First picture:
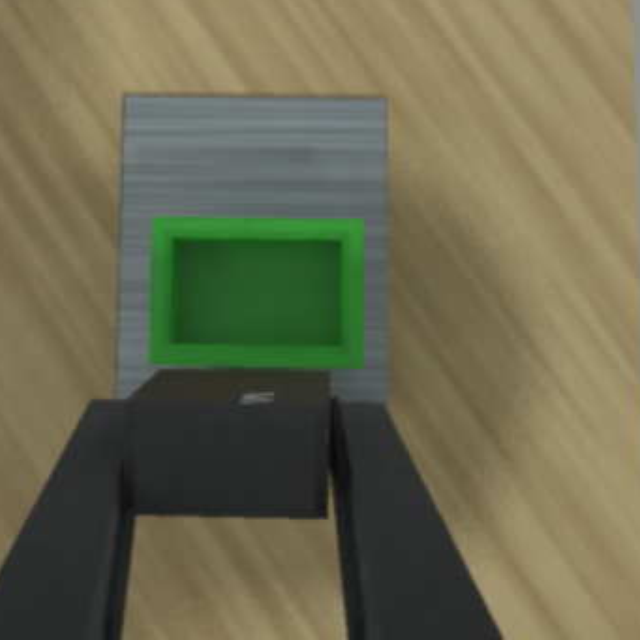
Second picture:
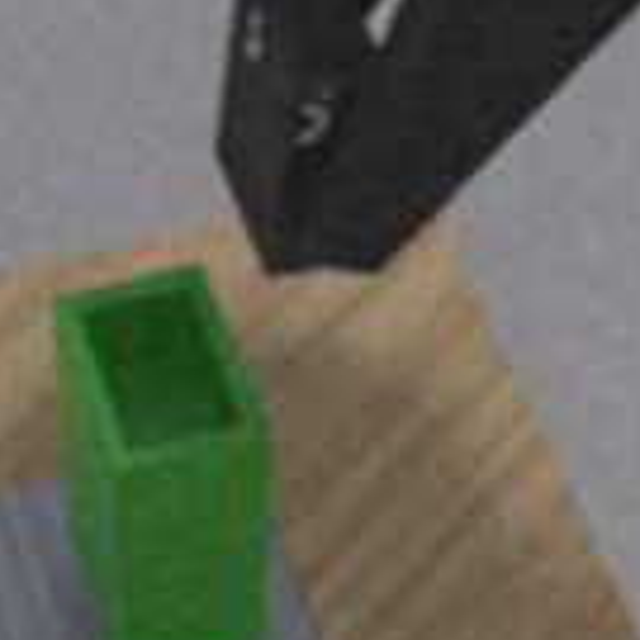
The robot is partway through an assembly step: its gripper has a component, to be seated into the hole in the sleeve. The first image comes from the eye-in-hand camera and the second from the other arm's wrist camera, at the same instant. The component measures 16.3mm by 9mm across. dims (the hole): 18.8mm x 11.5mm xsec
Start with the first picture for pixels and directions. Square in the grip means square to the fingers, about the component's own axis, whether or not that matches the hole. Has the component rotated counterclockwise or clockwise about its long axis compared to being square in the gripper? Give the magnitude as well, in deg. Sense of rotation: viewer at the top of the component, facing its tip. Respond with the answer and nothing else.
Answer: 0 deg
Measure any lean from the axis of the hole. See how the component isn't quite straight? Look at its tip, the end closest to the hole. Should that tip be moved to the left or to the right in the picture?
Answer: Left
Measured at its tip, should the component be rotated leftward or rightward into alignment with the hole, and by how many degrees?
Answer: Leftward, 2°
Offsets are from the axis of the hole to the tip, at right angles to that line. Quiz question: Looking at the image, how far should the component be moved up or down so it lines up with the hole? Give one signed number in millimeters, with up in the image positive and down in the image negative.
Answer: +12.4 mm
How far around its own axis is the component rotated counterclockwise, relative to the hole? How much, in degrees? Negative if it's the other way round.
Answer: 0
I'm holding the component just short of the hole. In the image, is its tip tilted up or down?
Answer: Up
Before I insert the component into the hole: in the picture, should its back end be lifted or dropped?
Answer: Lifted
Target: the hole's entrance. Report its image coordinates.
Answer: (256, 291)
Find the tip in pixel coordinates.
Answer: (244, 416)
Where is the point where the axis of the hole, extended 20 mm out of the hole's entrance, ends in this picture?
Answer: (253, 284)
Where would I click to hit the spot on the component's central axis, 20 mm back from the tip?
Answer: (229, 451)
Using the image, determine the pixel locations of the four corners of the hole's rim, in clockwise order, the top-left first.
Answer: (171, 236), (343, 239), (343, 346), (169, 343)
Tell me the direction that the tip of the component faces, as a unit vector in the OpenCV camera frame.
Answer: [0.08, 0.09, 0.99]
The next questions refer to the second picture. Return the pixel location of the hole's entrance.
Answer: (158, 360)
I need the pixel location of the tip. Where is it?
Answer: (283, 214)
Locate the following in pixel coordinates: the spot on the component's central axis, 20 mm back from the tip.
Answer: (309, 56)
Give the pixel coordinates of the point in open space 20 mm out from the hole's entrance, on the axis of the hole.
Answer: (154, 219)
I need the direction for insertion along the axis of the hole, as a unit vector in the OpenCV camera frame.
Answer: [0.01, 0.53, 0.85]
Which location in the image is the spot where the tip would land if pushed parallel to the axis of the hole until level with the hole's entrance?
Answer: (280, 336)
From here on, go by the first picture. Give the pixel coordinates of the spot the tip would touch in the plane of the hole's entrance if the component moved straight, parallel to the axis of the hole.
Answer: (248, 408)
